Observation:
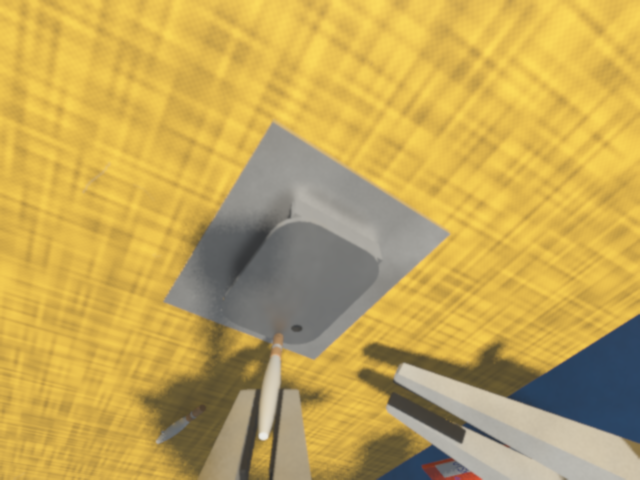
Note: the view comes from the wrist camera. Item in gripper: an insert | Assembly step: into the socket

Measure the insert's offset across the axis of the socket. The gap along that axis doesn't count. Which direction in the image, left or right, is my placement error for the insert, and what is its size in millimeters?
Left, 8.8 mm
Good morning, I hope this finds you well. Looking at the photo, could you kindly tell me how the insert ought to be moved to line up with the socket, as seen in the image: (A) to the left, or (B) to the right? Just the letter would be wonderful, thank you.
B
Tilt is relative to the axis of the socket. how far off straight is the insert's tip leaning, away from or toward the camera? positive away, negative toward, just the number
+19°
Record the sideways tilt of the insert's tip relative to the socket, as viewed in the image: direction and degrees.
Right, 2°
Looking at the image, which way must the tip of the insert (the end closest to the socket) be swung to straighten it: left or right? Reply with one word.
left
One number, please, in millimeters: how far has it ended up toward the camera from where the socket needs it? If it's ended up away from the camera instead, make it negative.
-5.4 mm
